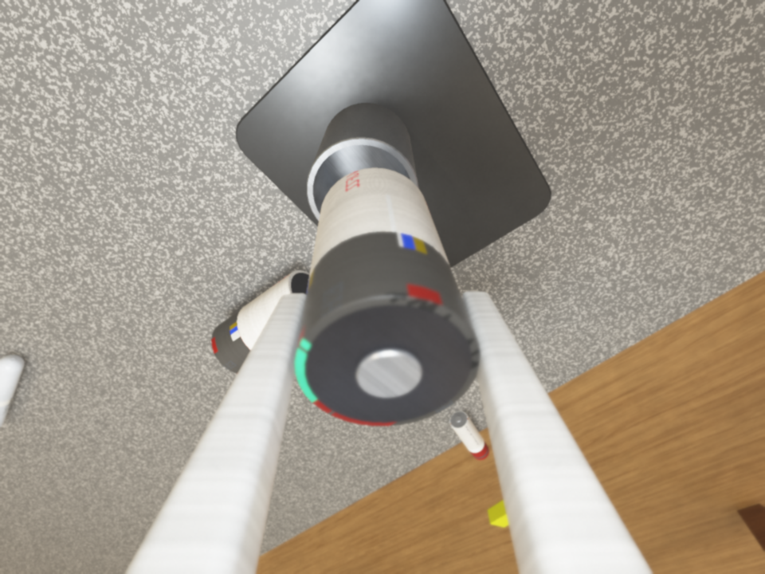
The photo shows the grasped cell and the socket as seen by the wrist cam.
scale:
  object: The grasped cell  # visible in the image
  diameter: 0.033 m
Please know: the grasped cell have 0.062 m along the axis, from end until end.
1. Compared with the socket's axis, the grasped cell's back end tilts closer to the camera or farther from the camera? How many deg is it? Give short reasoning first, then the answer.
Tip at (374, 220)
50 mm back along its center line: (384, 330)
If it were straight, that would be at (370, 338)
The difference has a component of 8.9 px closer to the camera
At about 3.53 px/mm, that's 8.9 / 3.53 = 2.5 mm
Its back end leans asin(2.5 / 50) = 3° that way, so its tip points farther from the camera
Answer: closer, 3 degrees
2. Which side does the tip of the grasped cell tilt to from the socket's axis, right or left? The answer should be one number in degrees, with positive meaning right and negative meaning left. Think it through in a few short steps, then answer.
Tip at (374, 220)
50 mm back along its center line: (384, 330)
If it were straight, that would be at (370, 338)
The difference has a component of 13.8 px right
At about 4.93 px/mm, that's 13.8 / 4.93 = 2.8 mm
Its back end leans asin(2.8 / 50) = 3° that way, so its tip points left
Answer: -3
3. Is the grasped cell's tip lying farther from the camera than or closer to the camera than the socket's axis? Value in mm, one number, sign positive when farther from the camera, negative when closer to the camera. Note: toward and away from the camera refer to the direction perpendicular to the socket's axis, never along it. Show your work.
Tip at (374, 220), socket at (362, 195)
Gap along the axis ≈ 15.8 mm
Pushed straight in, it lands at (375, 198)
Its miss has a component of 2.2 px farther from the camera
Scale that way ≈ 2.76 px/mm
Offset = 2.2 / 2.76 = 0.8 mm
Answer: 0.8
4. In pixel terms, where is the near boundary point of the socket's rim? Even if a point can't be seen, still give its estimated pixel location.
(365, 145)
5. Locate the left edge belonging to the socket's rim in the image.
(312, 191)
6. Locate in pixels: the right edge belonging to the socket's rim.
(412, 199)
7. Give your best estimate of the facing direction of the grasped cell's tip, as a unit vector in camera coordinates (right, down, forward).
[-0.06, -0.58, 0.81]
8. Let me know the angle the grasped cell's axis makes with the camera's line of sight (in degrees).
26 degrees
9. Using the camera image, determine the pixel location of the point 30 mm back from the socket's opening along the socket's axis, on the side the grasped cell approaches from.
(358, 241)
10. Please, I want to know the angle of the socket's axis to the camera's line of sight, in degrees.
25 degrees
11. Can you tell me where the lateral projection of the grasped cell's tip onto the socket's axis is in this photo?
(360, 217)
